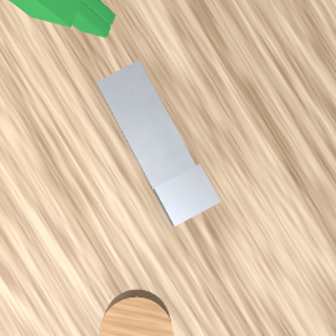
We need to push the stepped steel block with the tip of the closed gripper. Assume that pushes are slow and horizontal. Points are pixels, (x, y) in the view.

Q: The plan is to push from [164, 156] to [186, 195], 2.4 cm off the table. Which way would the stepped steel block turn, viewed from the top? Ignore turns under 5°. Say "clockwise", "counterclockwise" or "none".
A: none
